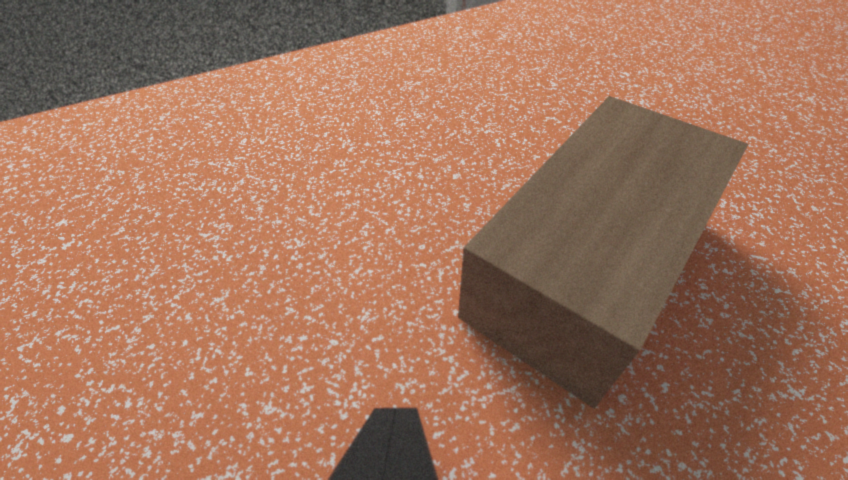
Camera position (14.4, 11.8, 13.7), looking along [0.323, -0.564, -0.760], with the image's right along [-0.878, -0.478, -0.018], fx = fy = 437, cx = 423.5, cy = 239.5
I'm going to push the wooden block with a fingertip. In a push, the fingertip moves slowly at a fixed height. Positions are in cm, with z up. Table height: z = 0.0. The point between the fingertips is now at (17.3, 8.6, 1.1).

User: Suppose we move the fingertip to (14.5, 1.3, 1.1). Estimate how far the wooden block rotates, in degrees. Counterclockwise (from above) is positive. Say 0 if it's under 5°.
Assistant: 0

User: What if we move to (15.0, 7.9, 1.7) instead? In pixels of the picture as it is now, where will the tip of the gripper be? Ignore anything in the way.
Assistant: (481, 429)

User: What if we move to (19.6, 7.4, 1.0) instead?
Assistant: (353, 350)

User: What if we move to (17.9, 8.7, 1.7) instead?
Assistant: (373, 405)

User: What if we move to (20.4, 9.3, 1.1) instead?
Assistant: (295, 389)
